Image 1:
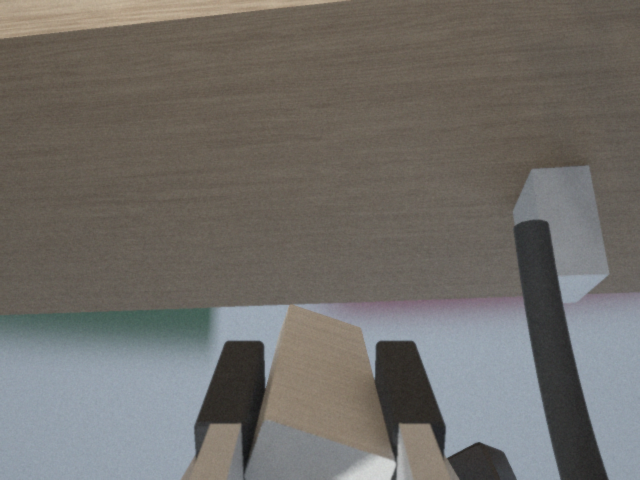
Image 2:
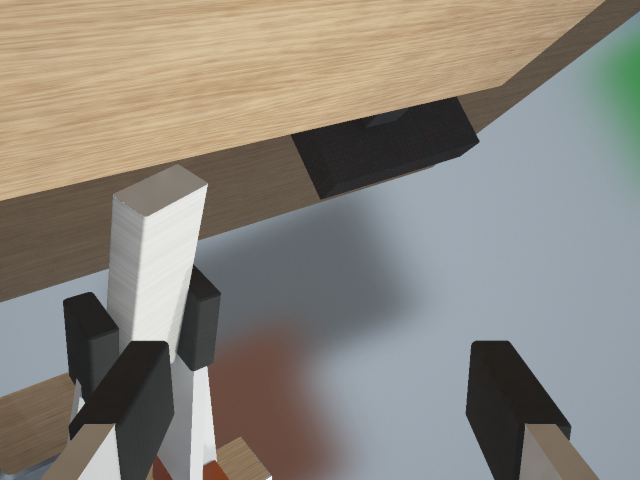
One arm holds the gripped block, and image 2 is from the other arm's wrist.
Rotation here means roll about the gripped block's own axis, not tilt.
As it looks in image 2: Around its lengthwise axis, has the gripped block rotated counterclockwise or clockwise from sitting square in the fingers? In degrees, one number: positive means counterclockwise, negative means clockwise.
19
